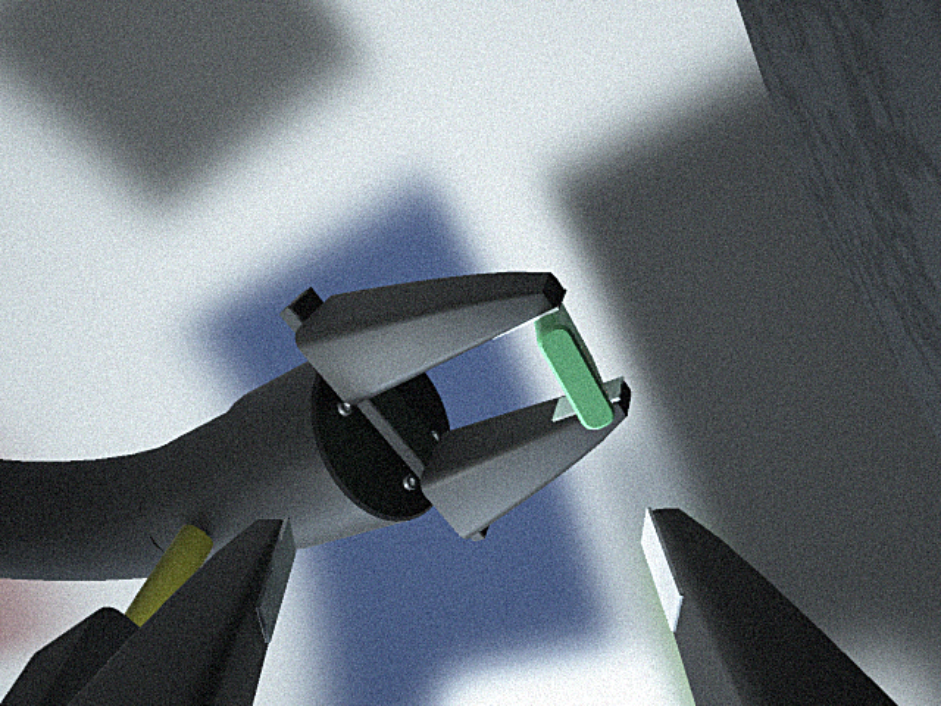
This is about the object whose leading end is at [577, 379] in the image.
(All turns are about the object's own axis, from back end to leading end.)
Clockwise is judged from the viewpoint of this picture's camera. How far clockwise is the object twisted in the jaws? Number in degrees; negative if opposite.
4
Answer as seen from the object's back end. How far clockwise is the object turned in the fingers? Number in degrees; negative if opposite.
-4
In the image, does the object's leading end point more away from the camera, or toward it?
toward
